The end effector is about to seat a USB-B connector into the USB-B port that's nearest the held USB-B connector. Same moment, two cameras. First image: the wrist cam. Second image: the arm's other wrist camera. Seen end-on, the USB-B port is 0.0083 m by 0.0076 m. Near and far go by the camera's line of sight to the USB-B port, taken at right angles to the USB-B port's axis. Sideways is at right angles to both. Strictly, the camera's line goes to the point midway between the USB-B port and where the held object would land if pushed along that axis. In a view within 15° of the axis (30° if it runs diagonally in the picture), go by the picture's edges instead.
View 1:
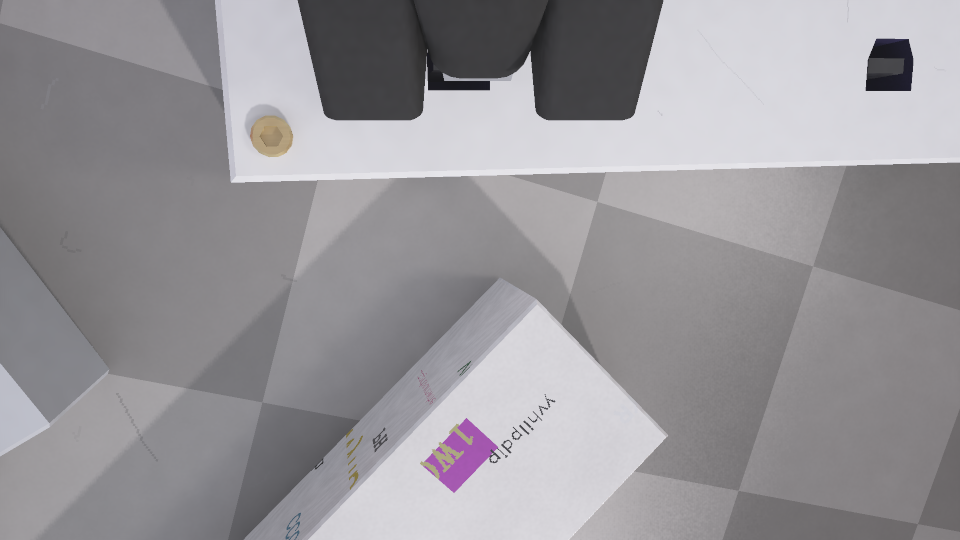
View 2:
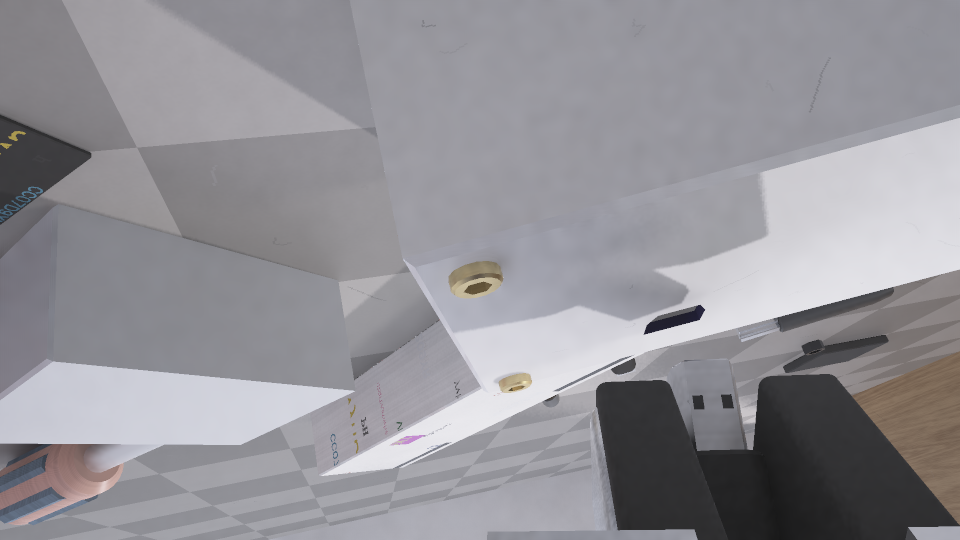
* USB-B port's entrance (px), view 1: (458, 60)
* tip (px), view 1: (477, 49)
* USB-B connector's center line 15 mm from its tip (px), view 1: (479, 11)
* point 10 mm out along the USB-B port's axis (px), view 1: (475, 45)
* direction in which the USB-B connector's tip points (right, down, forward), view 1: [0.00, -0.11, 0.99]
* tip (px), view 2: (700, 367)
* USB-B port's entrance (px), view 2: (675, 319)
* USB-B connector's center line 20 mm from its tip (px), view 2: (725, 525)
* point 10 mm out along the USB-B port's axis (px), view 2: (701, 387)
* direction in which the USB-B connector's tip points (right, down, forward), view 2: [0.00, -0.90, 0.43]
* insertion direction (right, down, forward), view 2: [-0.22, -0.89, 0.39]
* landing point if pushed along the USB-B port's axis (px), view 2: (681, 317)
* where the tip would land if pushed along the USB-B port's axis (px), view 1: (465, 60)
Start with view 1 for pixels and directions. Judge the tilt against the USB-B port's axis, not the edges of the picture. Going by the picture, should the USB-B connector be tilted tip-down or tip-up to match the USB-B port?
tip-up
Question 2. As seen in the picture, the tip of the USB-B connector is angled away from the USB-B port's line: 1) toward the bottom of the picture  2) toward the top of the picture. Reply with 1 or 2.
1
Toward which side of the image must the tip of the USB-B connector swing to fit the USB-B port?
Left
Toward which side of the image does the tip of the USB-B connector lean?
Right
